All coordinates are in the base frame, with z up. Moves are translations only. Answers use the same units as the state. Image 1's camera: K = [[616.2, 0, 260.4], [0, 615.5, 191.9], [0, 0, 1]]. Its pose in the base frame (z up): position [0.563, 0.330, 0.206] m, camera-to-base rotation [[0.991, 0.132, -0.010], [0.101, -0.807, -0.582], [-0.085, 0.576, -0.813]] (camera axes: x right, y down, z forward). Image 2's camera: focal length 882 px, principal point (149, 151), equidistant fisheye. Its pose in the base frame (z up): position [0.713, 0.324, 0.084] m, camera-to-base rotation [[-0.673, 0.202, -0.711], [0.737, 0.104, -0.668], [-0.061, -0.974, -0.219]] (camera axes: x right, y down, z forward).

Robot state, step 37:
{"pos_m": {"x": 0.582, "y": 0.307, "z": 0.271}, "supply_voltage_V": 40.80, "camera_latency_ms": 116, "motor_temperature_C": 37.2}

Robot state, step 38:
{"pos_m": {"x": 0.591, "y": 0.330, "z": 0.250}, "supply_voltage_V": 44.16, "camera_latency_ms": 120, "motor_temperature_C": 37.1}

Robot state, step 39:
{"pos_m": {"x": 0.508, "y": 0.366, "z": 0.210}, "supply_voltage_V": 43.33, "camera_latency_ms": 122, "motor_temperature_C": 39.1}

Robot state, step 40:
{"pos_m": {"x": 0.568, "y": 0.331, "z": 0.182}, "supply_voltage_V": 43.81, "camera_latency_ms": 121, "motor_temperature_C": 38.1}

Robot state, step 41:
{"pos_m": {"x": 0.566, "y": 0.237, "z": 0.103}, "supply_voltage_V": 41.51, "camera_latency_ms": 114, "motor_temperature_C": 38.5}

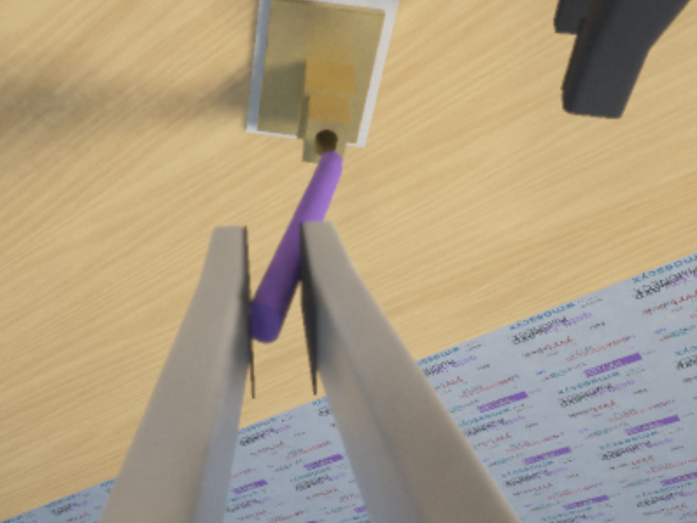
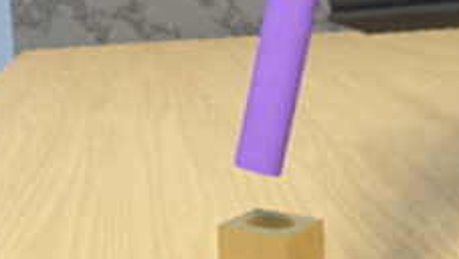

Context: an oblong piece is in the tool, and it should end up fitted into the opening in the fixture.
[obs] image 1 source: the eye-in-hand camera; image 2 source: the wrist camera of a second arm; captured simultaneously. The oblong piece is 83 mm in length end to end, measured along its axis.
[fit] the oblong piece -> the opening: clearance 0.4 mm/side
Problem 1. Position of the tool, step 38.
{"x": 0.591, "y": 0.330, "z": 0.250}

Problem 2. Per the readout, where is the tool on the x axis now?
0.566
